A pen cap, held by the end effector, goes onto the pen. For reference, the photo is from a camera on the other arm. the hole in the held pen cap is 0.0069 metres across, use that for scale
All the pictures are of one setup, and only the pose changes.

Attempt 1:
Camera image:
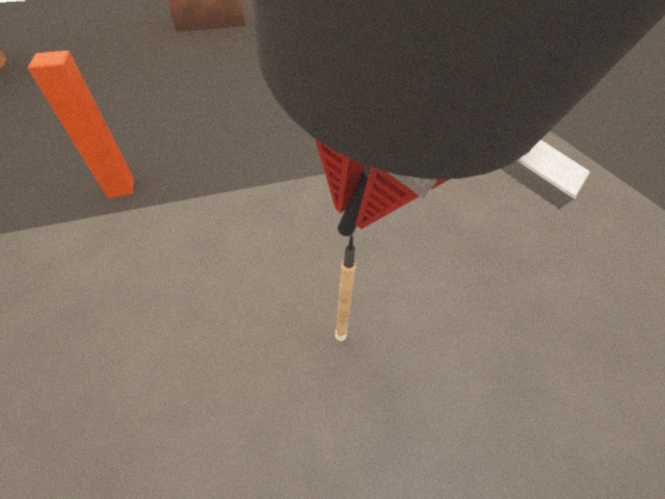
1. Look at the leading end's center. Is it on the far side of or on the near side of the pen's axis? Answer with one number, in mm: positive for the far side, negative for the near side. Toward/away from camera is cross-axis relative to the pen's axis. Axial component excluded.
1.6
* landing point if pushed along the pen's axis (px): (345, 233)
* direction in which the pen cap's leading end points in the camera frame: [-0.23, 0.51, 0.83]

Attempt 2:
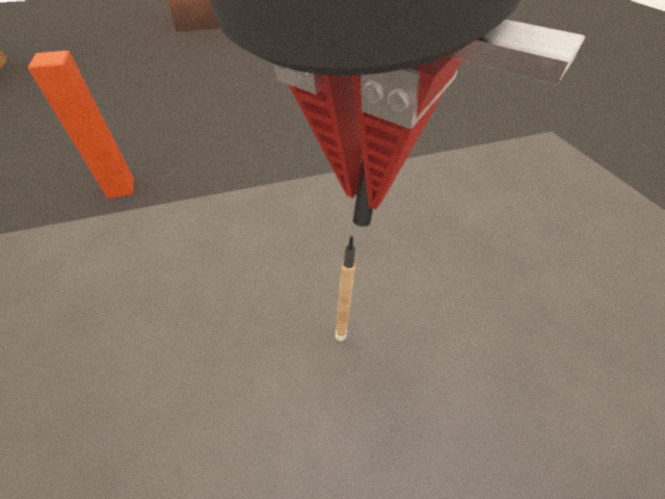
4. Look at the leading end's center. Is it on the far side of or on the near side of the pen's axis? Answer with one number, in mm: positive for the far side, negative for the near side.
-0.6
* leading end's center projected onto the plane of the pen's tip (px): (359, 238)
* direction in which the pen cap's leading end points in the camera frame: [-0.08, 0.81, 0.59]

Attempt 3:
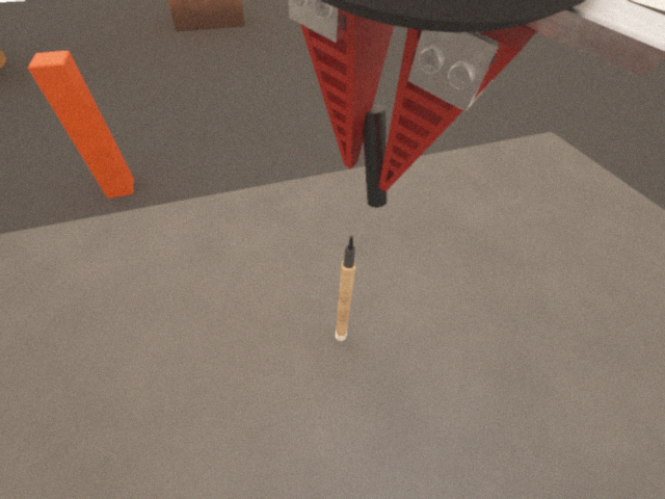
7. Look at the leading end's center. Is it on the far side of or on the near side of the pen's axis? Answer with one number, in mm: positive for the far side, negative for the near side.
-1.8
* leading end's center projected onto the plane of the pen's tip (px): (370, 241)
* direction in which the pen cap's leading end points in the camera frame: [0.13, 0.72, 0.68]

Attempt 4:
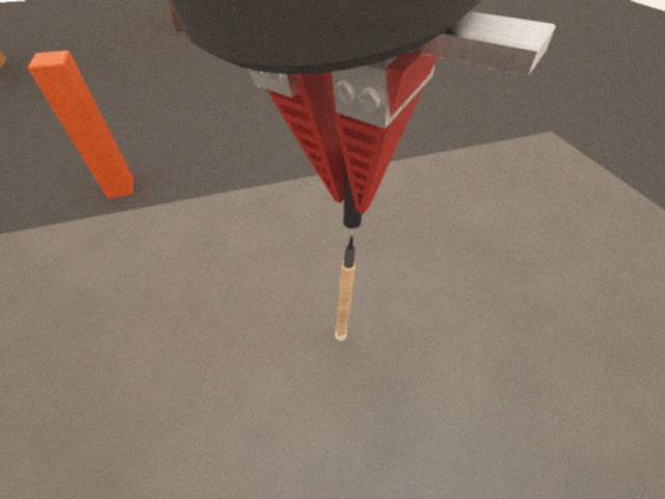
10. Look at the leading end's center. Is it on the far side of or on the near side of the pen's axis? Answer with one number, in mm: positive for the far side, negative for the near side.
-2.0
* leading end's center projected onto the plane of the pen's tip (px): (350, 239)
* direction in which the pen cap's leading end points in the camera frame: [0.01, 0.67, 0.75]

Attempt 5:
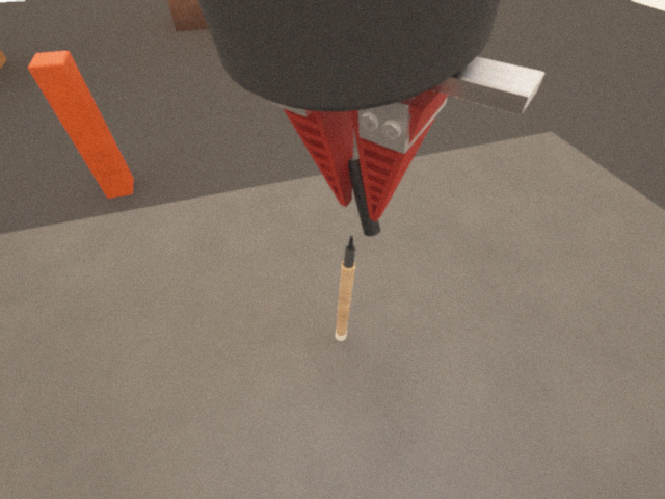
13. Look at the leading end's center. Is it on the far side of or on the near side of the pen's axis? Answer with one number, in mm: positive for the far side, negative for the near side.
3.5
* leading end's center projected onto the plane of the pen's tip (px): (371, 234)
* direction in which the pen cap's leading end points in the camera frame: [0.27, 0.77, 0.58]

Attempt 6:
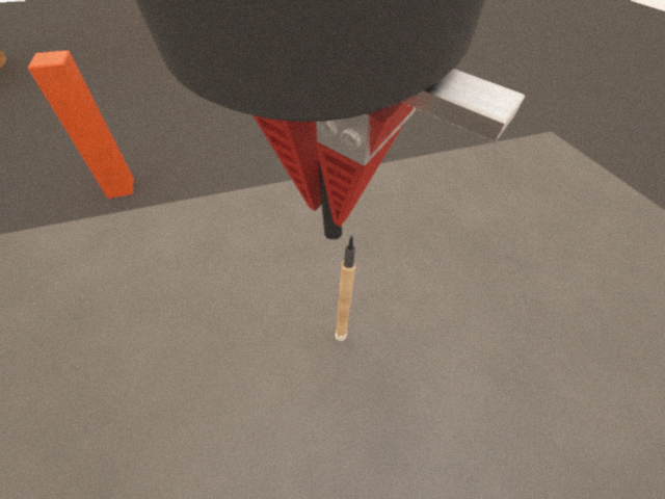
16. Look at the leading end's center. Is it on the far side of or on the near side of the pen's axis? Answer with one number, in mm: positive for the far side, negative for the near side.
-6.0
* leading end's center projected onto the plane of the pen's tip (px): (332, 243)
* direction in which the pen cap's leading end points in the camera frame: [0.07, 0.70, 0.71]
